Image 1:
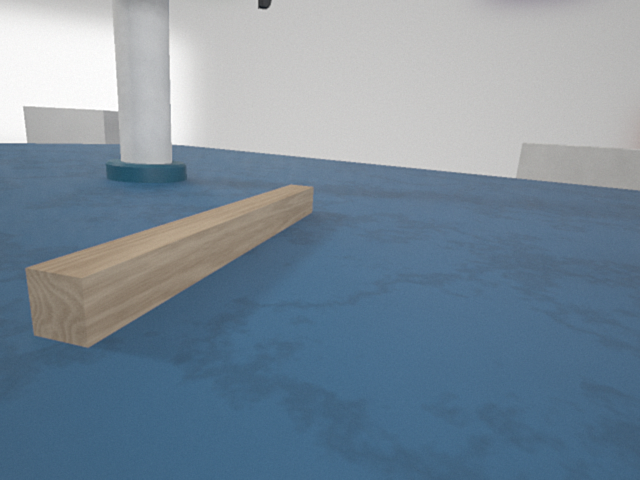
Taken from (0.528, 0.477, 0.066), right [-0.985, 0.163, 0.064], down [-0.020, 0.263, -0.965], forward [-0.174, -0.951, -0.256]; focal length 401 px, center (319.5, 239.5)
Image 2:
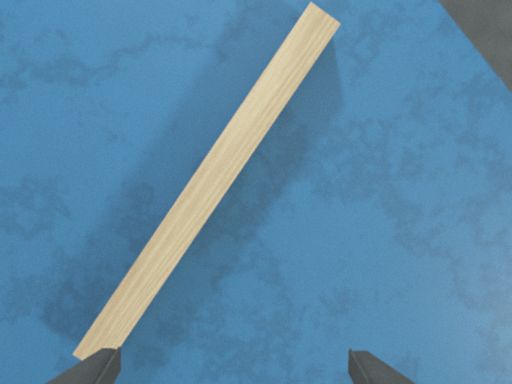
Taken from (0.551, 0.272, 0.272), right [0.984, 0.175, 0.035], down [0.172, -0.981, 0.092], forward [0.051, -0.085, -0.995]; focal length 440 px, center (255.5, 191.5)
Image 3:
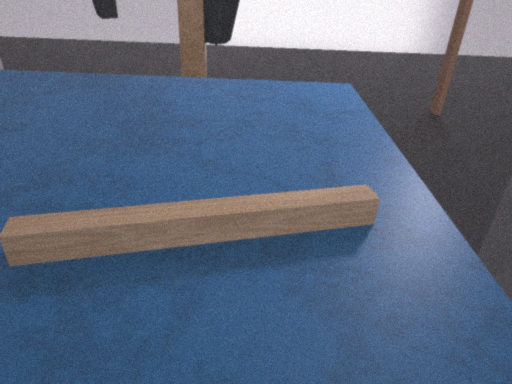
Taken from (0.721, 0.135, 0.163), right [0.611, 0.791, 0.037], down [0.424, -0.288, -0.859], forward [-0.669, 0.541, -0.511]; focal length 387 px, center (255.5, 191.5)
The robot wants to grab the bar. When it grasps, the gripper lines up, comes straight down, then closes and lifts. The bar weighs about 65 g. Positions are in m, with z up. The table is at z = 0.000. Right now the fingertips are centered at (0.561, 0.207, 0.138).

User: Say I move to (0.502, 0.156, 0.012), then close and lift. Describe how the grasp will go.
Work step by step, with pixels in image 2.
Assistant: Open fingertips: (67, 327) and (187, 328)
Their height above the table: 0.012 m
Way in: clear.
The fingers overlap it by 0.010 m from their tips.
Width at the pads: 0.028 m
Once gripped, the pads press on it about 25° from head-on.
Weight: about 65 g
Center of mass: (204, 191), 0.100 m horizontally from the middle of where it's gripped
That's more twist than the pads can resist.
Answer: It swings in the fingers, since they grip too far from its center of mass.

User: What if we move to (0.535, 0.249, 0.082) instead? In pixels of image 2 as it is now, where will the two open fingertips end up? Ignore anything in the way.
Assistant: (109, 195) and (276, 198)

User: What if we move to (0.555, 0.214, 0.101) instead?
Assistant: (132, 296) and (313, 298)

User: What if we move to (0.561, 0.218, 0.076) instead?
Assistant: (161, 272) and (319, 274)
